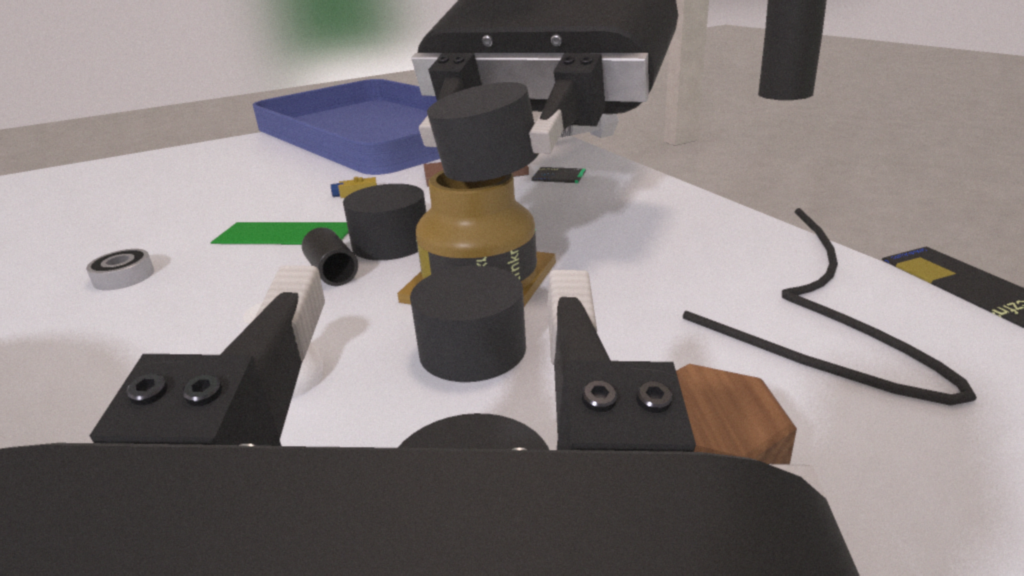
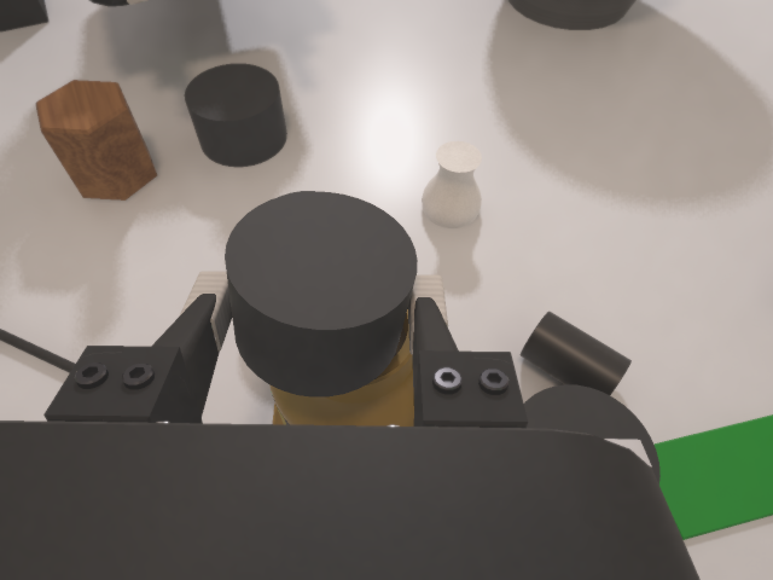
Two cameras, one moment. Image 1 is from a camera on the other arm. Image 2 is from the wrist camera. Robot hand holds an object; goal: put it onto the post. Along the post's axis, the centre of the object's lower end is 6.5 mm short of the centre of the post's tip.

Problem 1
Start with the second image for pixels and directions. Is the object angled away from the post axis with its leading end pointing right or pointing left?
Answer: Left
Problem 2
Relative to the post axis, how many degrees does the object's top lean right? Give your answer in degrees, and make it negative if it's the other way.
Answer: +8
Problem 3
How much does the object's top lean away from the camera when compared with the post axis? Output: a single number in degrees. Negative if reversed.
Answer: +5
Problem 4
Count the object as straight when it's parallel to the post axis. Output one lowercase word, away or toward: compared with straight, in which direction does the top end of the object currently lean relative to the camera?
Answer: away
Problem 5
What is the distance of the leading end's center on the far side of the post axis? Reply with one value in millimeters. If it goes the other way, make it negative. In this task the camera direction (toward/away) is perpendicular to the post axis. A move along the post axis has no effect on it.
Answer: -3.3
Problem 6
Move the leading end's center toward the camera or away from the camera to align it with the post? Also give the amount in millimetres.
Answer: Away, 3.3 mm
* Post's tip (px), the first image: (470, 176)
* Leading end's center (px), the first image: (491, 160)
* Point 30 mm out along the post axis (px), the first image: (464, 107)
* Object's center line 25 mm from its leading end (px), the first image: (478, 104)
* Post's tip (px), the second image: (352, 323)
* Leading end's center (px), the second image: (318, 325)
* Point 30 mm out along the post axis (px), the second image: (348, 256)
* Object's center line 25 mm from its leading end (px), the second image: (323, 259)
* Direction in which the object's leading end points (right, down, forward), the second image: [-0.14, 0.65, 0.75]
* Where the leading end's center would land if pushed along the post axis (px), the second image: (320, 337)
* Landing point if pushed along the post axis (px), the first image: (492, 174)
